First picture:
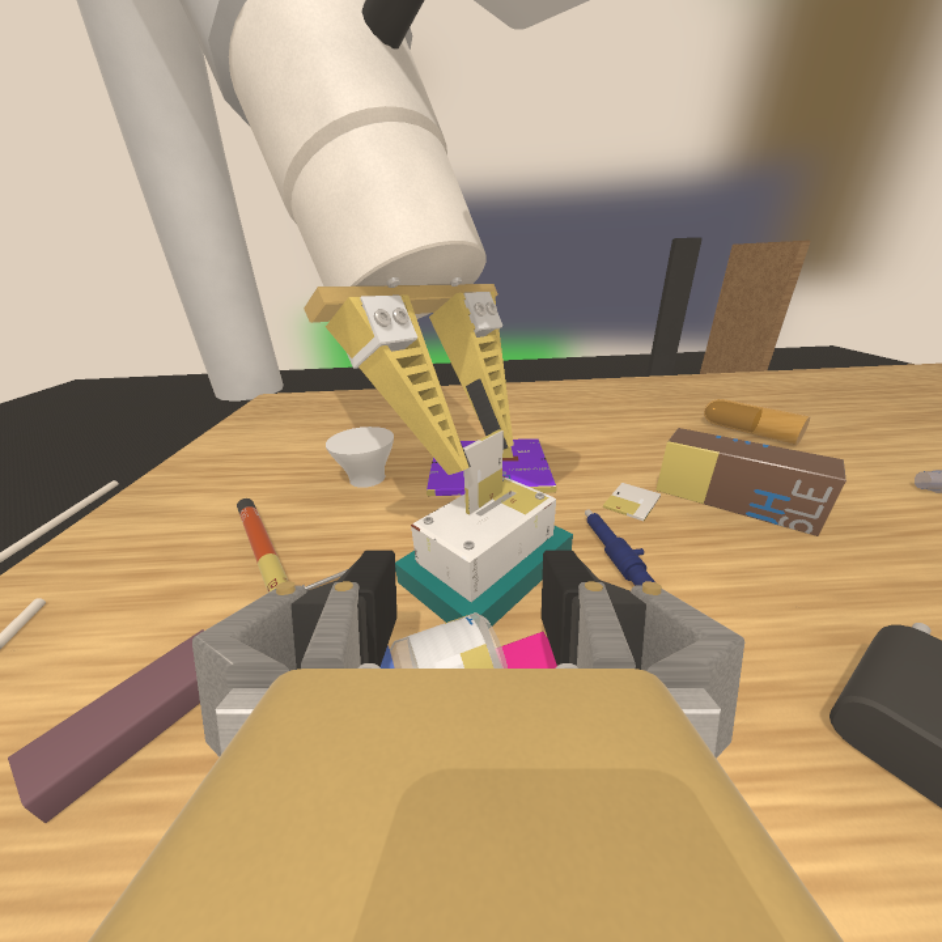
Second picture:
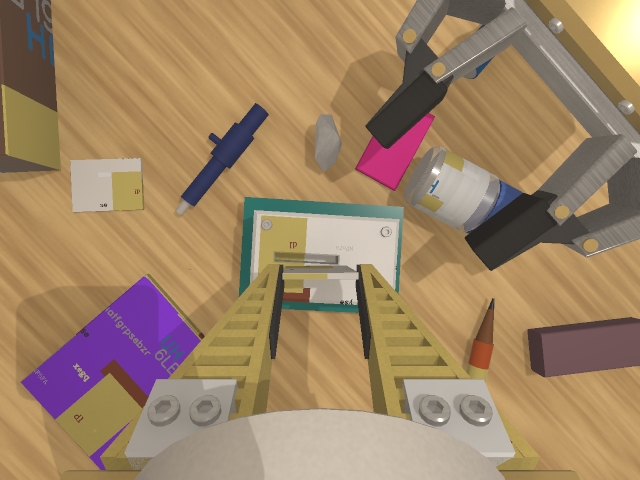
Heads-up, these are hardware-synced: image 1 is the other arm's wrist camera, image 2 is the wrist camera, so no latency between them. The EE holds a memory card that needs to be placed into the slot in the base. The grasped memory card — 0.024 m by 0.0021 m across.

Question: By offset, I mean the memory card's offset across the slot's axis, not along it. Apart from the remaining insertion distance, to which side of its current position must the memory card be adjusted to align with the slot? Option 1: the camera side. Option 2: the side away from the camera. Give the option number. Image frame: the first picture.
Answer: 2

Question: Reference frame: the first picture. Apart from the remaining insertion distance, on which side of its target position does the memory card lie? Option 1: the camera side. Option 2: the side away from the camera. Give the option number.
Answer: 1

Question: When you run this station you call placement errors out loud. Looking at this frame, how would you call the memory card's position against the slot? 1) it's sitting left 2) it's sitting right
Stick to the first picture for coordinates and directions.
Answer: 1

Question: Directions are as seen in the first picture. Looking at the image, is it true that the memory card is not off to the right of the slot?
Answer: Yes

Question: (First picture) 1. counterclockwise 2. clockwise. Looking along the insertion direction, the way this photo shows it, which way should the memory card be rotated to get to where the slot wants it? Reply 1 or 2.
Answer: 2

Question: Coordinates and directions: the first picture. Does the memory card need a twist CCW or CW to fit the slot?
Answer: It needs a 3.3° twist CW.
